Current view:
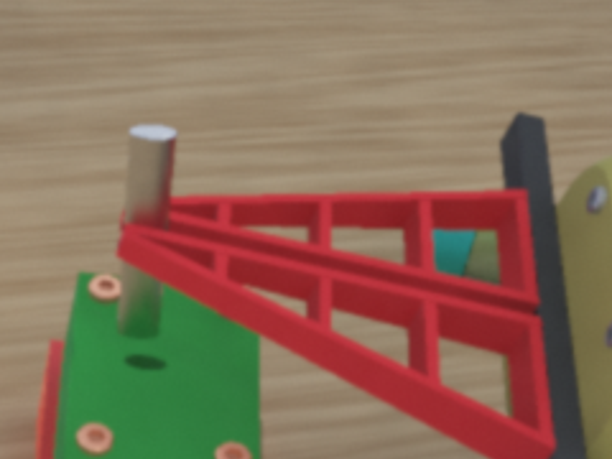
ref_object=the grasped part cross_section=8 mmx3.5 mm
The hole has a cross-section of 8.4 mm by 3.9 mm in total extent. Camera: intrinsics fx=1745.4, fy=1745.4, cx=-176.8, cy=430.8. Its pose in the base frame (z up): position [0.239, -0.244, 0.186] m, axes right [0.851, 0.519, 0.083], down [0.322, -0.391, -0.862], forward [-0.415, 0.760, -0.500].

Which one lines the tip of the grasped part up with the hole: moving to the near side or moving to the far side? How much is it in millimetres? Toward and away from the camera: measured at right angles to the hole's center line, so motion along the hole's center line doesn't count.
near side, 0.4 mm
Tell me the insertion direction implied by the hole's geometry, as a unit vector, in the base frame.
[-0.14, 0.31, -0.94]
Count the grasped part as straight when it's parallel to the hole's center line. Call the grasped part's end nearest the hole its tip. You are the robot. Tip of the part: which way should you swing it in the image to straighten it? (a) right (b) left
b
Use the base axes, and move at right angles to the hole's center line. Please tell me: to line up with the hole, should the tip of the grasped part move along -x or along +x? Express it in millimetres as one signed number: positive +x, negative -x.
2.7
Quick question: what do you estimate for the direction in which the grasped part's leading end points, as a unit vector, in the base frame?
[-0.02, 0.33, -0.94]
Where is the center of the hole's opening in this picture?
(144, 362)
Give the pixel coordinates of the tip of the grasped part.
(137, 332)
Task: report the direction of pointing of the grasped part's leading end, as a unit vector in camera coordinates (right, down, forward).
[0.08, 0.68, 0.73]
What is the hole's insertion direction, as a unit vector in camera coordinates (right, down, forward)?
[-0.03, 0.65, 0.76]
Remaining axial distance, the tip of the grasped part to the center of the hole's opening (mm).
7.0 mm
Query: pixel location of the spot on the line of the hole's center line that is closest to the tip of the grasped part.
(151, 337)
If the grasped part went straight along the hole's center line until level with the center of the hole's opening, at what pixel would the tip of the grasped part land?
(131, 357)
